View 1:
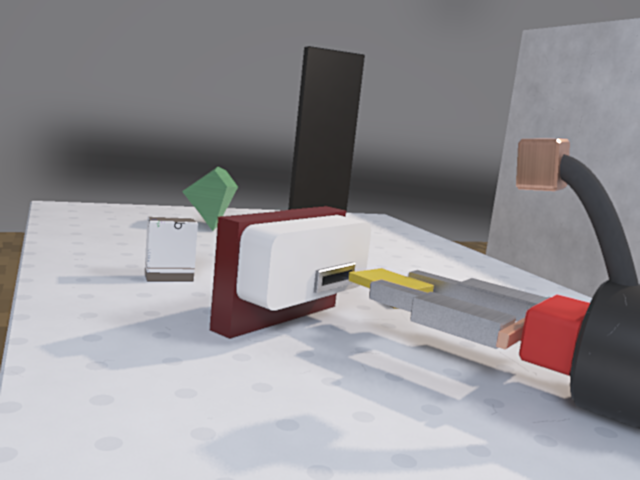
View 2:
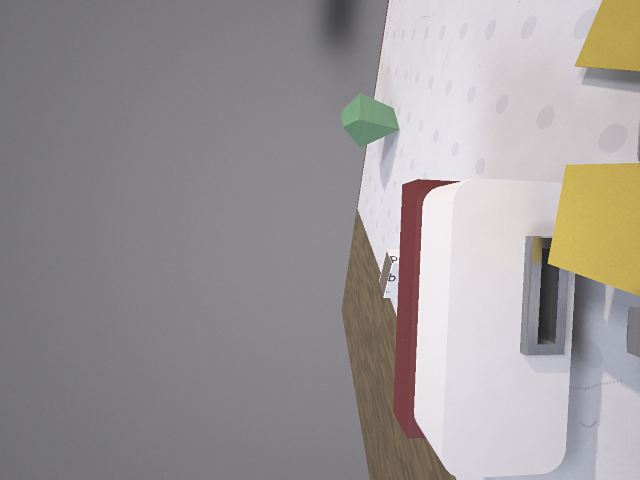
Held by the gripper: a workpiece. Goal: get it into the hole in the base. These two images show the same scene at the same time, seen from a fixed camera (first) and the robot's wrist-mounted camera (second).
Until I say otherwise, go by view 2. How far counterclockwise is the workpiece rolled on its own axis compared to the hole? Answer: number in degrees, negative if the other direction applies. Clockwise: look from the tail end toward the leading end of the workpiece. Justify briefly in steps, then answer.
Across its leading end, its midline runs from (555, 263) to (574, 165)
Matched to the hole, that would run from (555, 263) to (574, 165)
So it's rolled about 0°
So: 0
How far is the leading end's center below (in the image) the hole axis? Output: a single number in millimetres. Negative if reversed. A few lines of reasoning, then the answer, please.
Leading end at (564, 215), hole at (548, 296)
Gap along the axis ≈ 4.1 mm
Pushed straight in, it lands at (554, 215)
Its miss has a component of 80.7 px toward the top of the picture
Scale that way ≈ 2.82 px/mm
Offset = 80.7 / 2.82 = 28.6 mm
So: -28.6
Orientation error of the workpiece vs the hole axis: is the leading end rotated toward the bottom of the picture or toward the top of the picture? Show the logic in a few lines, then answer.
Leading end at (564, 215)
20 mm back along its center line: (625, 225)
If it were straight, that would be at (626, 214)
The difference has a component of 11.2 px toward the bottom of the picture
At about 3.6 px/mm, that's 11.2 / 3.6 = 3.1 mm
Its tail end leans asin(3.1 / 20) = 9° that way, so its leading end points toward the top of the picture
So: up
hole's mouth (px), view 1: (337, 277)
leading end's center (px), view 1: (365, 274)
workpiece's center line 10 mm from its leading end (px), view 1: (375, 277)
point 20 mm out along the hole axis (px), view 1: (361, 284)
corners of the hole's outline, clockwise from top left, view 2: (542, 248), (560, 248), (555, 344), (537, 344)
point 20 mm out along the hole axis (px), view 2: (604, 312)
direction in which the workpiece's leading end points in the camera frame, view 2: [-0.10, -0.18, 0.98]
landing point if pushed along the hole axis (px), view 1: (360, 272)
